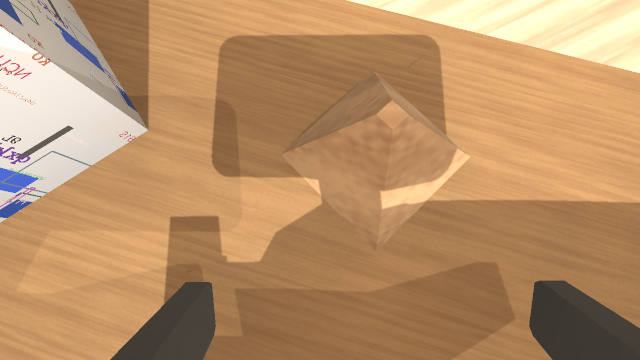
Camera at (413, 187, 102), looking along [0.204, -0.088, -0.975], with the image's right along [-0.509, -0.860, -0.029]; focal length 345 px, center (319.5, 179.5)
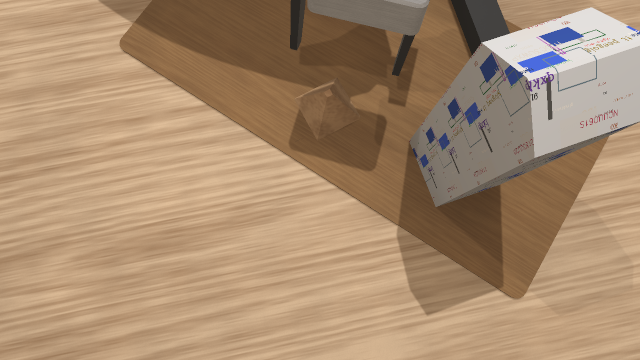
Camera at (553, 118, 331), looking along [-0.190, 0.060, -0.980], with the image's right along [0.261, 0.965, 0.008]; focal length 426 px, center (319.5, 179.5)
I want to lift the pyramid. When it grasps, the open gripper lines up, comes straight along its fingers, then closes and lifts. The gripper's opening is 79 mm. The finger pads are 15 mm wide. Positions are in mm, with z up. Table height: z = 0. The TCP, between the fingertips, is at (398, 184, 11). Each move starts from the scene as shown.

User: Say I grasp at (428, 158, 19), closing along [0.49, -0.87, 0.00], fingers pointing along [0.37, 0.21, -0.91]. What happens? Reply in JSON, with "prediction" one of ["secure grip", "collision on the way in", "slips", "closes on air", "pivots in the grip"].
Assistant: {"prediction": "slips"}

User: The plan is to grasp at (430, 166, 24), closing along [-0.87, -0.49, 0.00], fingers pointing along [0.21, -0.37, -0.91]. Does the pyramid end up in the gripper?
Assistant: No.

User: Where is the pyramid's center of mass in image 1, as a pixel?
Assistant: (378, 146)
